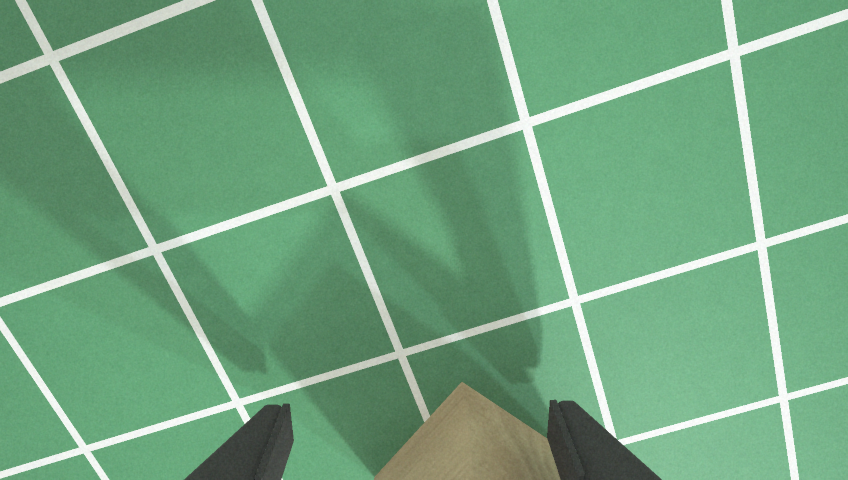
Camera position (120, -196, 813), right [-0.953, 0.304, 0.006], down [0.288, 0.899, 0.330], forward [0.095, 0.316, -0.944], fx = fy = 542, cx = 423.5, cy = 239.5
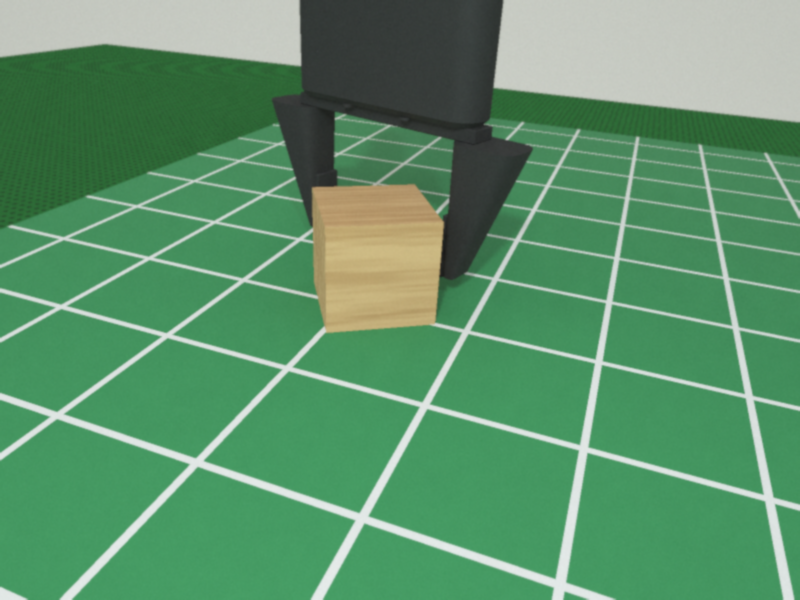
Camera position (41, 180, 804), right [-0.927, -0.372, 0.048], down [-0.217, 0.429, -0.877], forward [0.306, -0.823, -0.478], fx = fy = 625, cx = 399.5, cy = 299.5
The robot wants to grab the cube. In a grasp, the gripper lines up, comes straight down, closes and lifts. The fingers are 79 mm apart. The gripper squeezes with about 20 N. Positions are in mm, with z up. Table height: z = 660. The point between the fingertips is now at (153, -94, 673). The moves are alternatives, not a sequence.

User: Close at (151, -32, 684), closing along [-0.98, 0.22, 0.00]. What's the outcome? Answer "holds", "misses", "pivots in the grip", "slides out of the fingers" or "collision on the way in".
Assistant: slides out of the fingers

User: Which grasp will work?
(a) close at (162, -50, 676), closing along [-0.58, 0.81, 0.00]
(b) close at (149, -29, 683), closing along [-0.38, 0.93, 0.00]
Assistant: (a)

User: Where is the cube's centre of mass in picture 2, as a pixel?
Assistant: (372, 254)

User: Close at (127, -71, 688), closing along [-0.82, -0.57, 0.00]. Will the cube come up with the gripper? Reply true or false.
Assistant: false

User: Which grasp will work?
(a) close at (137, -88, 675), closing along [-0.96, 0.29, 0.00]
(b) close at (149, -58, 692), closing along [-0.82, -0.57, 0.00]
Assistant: (b)

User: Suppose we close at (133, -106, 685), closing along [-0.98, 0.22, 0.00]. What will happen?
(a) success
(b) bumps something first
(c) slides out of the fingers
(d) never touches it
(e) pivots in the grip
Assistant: d

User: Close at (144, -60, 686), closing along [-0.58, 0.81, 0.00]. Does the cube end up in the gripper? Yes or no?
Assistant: Yes

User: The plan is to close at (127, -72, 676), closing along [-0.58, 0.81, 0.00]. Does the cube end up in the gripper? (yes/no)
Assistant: yes

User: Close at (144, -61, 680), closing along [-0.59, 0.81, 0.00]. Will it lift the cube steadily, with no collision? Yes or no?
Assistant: Yes

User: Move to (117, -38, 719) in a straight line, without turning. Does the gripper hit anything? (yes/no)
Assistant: yes

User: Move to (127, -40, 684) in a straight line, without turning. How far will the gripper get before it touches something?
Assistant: About 36 mm

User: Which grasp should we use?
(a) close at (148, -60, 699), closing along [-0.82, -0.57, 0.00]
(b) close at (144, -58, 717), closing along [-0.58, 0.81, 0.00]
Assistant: (a)

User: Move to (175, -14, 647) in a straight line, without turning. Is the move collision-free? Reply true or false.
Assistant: false
